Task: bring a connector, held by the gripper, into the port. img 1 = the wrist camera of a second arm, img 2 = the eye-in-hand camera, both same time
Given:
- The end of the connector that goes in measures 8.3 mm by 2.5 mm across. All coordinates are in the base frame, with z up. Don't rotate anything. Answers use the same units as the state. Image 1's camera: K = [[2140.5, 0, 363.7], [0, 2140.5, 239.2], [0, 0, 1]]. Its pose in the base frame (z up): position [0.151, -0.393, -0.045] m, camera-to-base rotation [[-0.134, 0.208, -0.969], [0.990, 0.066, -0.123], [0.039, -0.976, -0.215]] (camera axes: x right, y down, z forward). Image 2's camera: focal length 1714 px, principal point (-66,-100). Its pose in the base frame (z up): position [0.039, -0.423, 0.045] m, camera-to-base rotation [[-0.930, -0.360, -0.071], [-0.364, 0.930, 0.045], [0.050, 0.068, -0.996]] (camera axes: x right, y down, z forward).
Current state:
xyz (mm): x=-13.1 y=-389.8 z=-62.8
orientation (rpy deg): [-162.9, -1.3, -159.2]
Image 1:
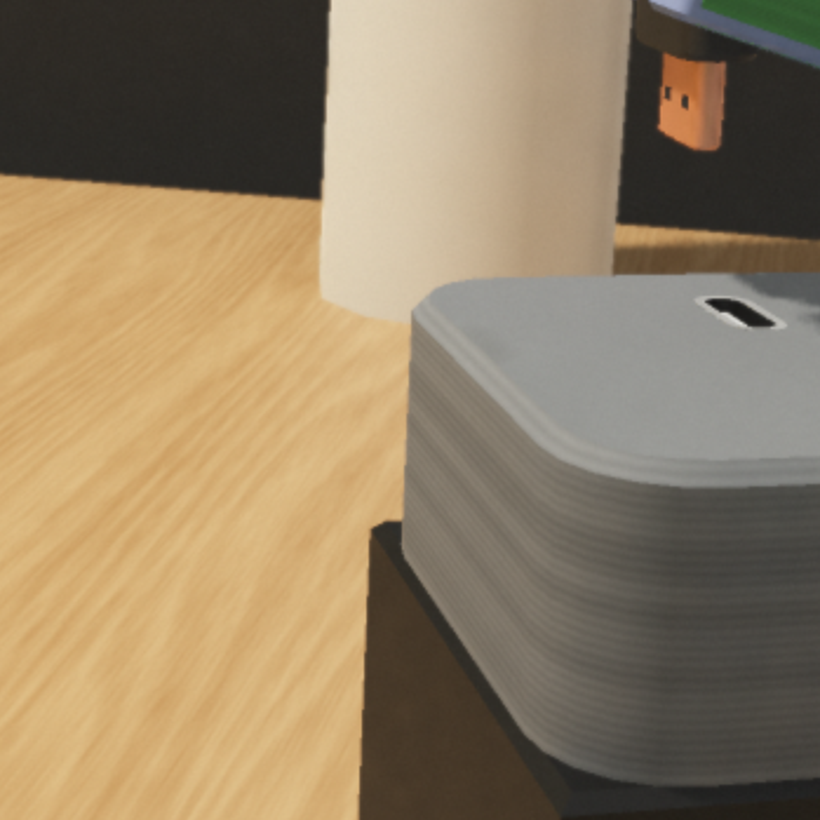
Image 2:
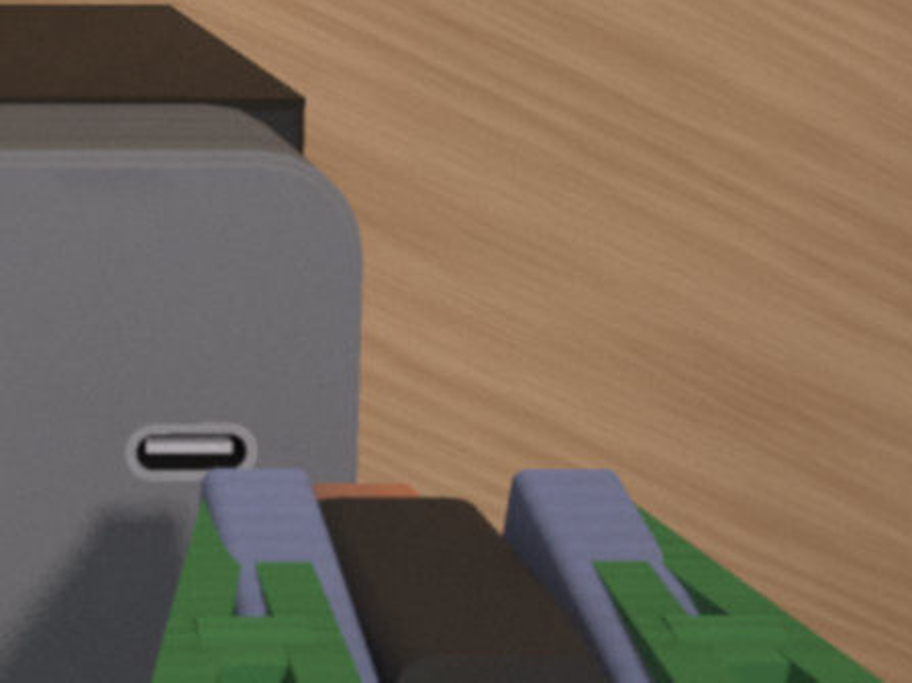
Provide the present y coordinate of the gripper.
-389.8
